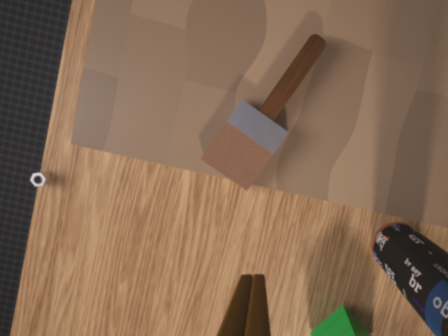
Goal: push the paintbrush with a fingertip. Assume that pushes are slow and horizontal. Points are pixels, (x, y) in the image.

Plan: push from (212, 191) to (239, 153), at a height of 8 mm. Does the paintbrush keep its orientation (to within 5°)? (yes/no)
yes

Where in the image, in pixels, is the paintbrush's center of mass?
(261, 122)

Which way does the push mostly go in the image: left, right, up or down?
up
